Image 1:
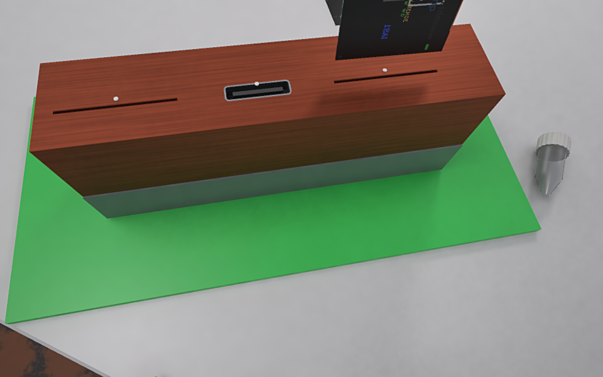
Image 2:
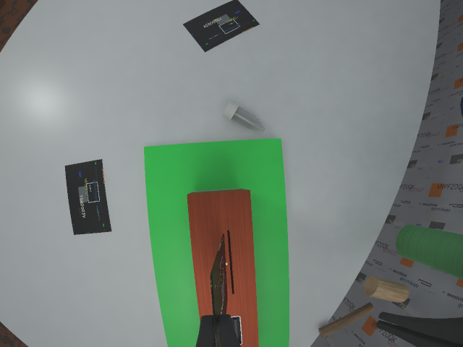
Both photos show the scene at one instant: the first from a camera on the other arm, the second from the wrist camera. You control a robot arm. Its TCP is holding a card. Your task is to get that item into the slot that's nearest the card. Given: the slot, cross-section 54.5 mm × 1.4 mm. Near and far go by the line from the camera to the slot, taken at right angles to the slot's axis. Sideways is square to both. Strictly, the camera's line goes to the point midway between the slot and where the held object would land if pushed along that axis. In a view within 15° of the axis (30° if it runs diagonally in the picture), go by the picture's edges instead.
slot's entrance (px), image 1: (386, 76)
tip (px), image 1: (389, 55)
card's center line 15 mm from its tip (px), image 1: (396, 28)
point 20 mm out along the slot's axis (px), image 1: (398, 46)
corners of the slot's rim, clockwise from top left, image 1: (335, 80), (435, 69), (435, 72), (336, 82)
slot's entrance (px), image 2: (230, 263)
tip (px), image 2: (225, 267)
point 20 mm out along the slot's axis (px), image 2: (233, 271)
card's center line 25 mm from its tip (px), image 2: (223, 279)
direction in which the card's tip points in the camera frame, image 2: [0.03, 0.03, 1.00]
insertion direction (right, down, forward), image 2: [-0.08, 0.04, 1.00]
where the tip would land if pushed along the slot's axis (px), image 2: (224, 264)
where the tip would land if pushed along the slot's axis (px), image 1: (384, 68)

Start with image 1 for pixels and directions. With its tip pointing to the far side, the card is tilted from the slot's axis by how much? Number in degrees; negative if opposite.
-5.5

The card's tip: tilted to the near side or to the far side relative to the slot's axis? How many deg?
5.5° to the near side

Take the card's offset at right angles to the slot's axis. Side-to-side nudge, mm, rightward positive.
2.6 mm

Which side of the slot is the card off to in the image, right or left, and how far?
Left, 2.6 mm

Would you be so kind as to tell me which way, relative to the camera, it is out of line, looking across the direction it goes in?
Away from the camera
